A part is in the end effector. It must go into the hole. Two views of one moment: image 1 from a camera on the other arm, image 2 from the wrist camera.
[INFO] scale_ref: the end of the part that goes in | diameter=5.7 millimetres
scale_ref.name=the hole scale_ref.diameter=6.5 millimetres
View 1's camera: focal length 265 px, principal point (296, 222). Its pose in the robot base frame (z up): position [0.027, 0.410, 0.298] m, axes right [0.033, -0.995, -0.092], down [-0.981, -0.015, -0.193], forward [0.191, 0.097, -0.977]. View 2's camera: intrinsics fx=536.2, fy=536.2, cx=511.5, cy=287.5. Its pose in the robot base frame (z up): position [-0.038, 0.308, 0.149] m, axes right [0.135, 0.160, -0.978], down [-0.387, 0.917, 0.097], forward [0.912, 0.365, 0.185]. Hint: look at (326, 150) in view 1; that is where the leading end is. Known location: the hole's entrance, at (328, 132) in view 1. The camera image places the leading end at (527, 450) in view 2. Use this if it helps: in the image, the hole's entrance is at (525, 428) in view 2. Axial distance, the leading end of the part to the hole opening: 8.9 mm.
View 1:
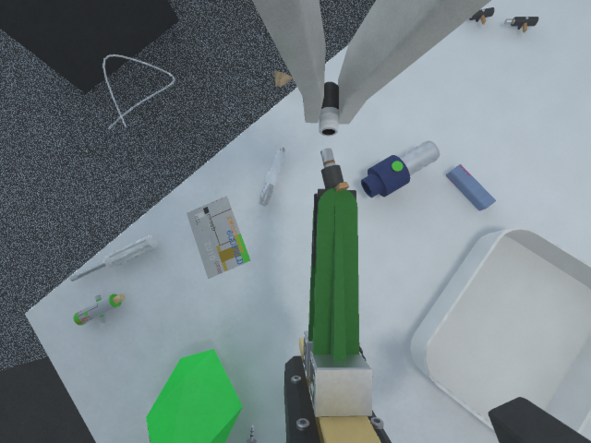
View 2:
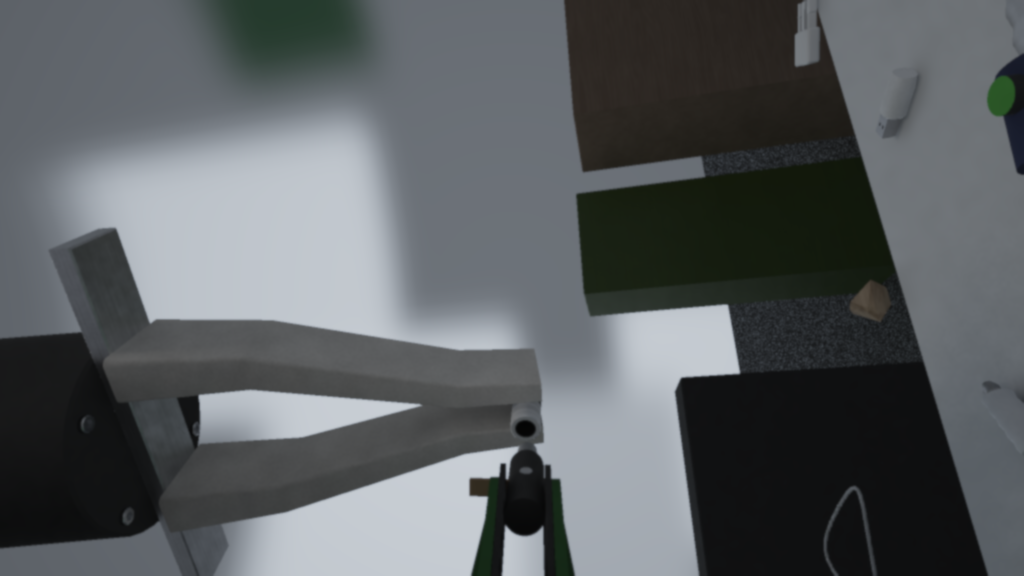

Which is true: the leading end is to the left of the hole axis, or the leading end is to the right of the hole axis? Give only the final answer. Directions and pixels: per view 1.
Left
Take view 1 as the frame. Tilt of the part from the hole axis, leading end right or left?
Left
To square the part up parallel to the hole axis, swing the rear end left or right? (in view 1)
Left
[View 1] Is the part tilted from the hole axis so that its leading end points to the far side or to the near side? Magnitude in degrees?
3° to the near side
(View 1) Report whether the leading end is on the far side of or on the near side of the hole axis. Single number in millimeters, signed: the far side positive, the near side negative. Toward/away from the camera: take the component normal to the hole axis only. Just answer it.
0.7
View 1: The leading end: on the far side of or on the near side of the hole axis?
Far side
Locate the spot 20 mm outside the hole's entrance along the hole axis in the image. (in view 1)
(328, 172)
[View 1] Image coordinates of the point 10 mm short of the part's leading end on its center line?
(330, 170)
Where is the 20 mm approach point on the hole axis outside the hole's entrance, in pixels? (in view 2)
(523, 474)
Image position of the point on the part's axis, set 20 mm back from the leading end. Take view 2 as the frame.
(525, 485)
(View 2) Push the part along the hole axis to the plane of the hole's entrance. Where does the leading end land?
(528, 431)
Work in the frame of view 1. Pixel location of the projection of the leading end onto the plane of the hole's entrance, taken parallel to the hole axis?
(326, 132)
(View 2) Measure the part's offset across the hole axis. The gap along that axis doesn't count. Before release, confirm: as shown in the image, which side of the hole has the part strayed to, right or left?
Right
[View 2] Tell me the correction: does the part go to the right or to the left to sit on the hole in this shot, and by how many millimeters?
To the left, 0.9 millimeters
